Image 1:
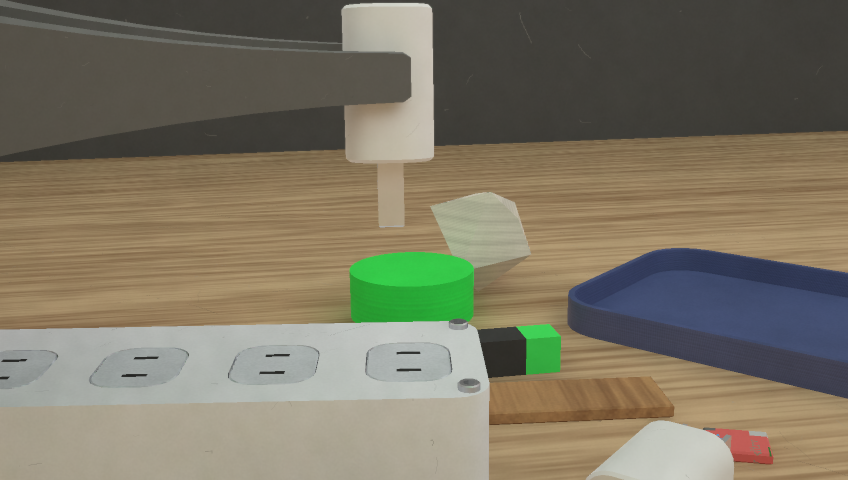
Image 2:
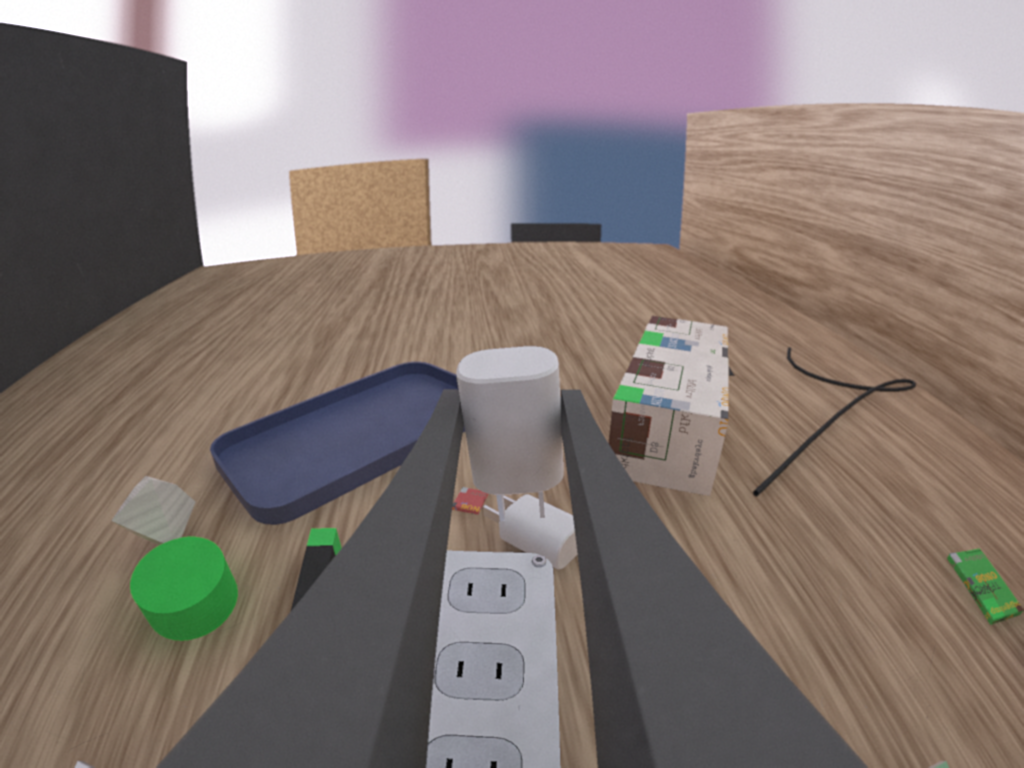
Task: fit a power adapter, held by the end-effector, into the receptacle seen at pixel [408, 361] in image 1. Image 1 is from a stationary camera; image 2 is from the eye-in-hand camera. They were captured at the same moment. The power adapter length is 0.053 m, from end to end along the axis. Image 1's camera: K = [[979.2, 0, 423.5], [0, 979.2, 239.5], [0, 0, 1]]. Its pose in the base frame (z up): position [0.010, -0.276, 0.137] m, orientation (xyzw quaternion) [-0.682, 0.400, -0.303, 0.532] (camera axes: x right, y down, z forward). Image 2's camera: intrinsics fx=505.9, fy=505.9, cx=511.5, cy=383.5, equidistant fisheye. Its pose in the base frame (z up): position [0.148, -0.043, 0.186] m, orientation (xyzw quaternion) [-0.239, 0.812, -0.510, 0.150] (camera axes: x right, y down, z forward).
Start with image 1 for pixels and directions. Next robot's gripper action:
Swing the power adapter's tail end 5° nearer to the camera, pivoting on its tip. Shift the power adapter 3.9 mm to the right and 12.9 mm further from the camera. Then guide it straight in.
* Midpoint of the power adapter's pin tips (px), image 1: [391, 223]
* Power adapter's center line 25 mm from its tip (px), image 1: [389, 122]
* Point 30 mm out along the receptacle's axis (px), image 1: [406, 255]
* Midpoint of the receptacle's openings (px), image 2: [486, 589]
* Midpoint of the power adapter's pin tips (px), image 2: [522, 513]
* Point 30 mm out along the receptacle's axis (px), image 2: [484, 532]
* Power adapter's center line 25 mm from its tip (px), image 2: [515, 449]
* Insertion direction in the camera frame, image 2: [0.00, 0.90, 0.43]
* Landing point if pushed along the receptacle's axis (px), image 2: [520, 598]
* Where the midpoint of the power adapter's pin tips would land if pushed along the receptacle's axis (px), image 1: [394, 379]
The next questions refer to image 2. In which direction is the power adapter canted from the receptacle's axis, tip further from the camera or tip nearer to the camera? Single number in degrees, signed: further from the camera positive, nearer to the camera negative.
0
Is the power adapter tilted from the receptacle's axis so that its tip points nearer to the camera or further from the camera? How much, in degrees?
0°
